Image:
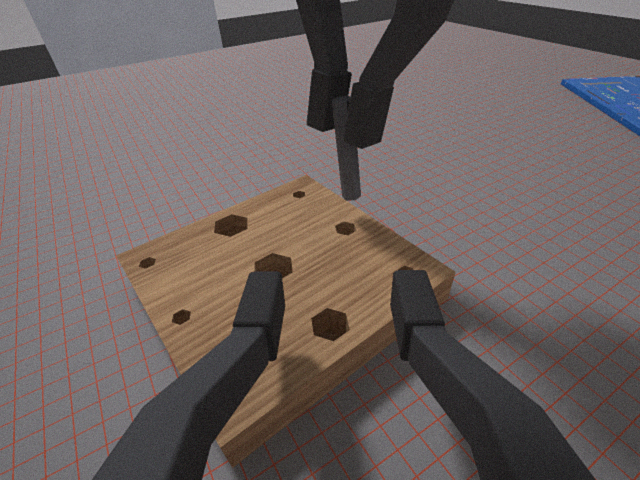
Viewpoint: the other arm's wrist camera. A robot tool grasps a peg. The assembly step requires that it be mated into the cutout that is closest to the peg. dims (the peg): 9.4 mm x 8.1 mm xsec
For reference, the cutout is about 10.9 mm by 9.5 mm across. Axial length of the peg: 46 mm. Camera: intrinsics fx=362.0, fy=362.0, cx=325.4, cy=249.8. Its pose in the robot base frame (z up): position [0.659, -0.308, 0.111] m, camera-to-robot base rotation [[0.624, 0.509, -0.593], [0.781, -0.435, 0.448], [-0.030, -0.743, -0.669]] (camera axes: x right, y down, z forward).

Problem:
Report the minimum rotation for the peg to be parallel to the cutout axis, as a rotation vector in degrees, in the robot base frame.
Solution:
[0, 8, 0]

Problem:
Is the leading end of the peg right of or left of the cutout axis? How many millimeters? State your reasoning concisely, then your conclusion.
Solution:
Tip at (351, 197), cutout at (345, 228)
Gap along the axis ≈ 10.3 mm
Pushed straight in, it lands at (351, 214)
Its miss has a component of 5.3 px right
Scale that way ≈ 2.03 px/mm
Offset = 5.3 / 2.03 = 2.6 mm
Final answer: 2.6 mm right

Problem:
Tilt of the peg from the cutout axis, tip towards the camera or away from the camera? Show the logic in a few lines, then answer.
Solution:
Tip at (351, 197)
30 mm back along its center line: (345, 136)
If it were straight, that would be at (352, 138)
The difference has a component of 3.2 px away from the camera
At about 1.01 px/mm, that's 3.2 / 1.01 = 3.2 mm
Its tail end leans asin(3.2 / 30) = 6° that way, so its tip points towards the camera
Final answer: Towards

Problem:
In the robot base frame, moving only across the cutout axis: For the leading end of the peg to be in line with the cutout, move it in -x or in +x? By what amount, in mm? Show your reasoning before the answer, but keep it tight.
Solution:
Move right ≈ -2.6 mm, along [0.67, 0.75, 0.00]
Move away from the camera ≈ -11.2 mm, along [-0.75, 0.67, 0.00]
x: -2.6 × 0.67 + -11.2 × -0.75 = 6.7 mm
Final answer: 6.7 mm +x

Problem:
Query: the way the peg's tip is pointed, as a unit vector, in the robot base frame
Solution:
[0.15, 0.01, -0.99]

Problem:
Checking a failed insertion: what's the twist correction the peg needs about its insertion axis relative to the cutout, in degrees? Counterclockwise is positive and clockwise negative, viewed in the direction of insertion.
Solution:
-10°

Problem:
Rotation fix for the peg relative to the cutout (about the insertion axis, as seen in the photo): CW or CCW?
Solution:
CW

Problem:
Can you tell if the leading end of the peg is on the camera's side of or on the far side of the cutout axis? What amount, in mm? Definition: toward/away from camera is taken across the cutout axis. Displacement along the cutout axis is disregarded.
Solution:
11.2 mm to the far side

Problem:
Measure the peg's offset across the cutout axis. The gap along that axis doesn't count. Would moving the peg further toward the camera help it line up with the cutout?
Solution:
Yes
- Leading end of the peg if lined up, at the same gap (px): (345, 210)
